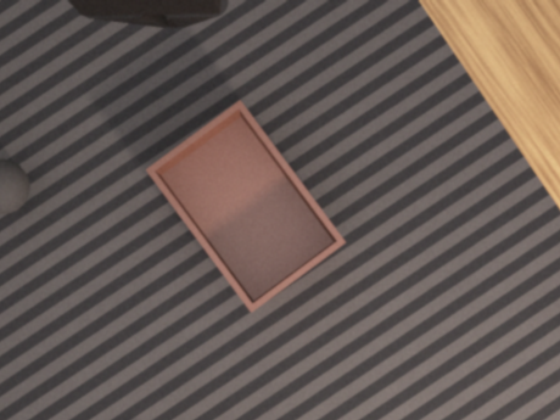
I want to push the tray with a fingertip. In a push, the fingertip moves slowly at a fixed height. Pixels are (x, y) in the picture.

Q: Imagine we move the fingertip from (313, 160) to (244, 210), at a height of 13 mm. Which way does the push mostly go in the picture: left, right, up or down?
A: left

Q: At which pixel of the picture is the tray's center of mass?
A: (246, 207)

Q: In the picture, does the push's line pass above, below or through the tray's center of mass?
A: Through it

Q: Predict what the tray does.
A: It slides along with almost no turn.
